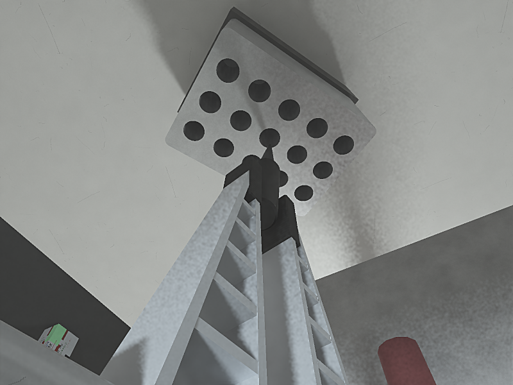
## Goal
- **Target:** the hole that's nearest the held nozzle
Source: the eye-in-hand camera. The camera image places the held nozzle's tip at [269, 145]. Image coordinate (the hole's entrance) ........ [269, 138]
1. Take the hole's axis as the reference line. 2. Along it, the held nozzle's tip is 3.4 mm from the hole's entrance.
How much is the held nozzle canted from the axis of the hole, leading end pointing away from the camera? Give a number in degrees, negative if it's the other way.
7.1
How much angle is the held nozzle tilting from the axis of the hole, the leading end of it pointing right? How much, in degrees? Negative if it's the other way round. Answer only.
4.3
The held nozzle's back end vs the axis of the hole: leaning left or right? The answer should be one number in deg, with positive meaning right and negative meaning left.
-4.3
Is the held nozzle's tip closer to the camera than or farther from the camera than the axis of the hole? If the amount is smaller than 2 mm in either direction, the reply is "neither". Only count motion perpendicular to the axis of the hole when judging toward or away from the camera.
farther
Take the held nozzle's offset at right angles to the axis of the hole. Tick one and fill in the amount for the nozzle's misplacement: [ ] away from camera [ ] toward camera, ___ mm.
Away from camera, 4 mm
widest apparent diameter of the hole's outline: 21 px
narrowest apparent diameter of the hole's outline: 20 px
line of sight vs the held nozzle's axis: 17.0°
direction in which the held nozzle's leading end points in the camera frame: [0.09, -0.42, 0.90]
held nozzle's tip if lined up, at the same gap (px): [269, 140]
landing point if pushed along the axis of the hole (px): [269, 143]
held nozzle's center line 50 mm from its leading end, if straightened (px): [273, 184]
